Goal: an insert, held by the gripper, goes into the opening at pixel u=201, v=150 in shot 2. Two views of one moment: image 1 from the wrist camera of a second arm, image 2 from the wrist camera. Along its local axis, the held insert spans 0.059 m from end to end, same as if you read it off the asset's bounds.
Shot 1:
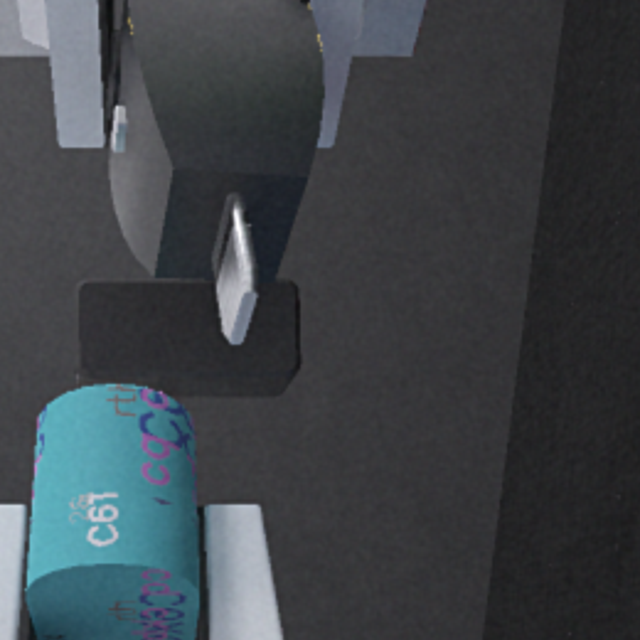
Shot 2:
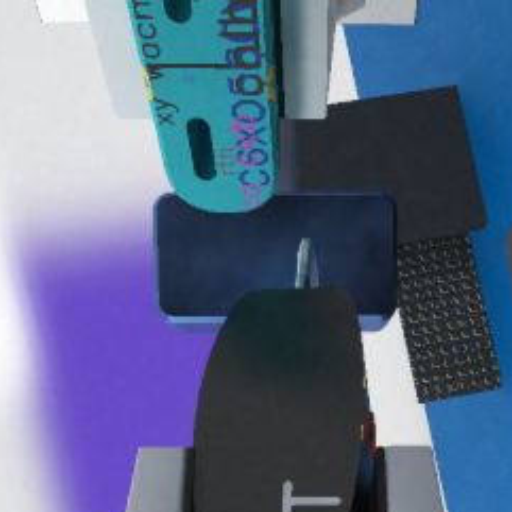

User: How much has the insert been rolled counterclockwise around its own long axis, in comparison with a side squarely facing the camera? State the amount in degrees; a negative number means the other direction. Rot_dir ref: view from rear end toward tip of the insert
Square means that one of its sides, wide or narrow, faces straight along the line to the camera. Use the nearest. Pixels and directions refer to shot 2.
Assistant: 12
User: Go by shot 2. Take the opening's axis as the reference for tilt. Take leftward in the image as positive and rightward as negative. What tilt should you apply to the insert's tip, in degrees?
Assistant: 4°
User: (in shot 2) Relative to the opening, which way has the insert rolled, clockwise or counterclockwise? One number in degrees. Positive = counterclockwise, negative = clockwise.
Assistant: 8
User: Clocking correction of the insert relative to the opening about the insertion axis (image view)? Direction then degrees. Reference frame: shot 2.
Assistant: CW 8 deg
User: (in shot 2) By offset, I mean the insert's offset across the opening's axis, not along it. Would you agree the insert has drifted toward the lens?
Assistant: No
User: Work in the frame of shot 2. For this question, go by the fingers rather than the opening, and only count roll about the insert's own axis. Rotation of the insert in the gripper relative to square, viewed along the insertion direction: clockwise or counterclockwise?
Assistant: Counterclockwise
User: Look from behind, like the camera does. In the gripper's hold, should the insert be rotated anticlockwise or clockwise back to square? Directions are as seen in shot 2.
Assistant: It should be rotated clockwise by 7 degrees.
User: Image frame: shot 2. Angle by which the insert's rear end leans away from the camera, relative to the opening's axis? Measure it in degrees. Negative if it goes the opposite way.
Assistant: -3
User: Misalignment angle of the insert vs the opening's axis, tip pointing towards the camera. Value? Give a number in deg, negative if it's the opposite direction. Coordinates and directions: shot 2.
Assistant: -3
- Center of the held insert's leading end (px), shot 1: [242, 319]
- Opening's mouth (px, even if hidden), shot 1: [96, 450]
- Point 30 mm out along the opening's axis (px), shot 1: [102, 256]
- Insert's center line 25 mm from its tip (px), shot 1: [215, 163]
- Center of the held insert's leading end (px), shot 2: [310, 255]
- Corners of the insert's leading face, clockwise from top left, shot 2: [302, 238], [311, 237], [317, 271], [308, 272]
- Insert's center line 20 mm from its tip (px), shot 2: [301, 355]
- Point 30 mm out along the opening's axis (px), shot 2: [190, 321]
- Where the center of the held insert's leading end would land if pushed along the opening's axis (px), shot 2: [309, 226]
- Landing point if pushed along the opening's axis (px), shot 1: [245, 365]
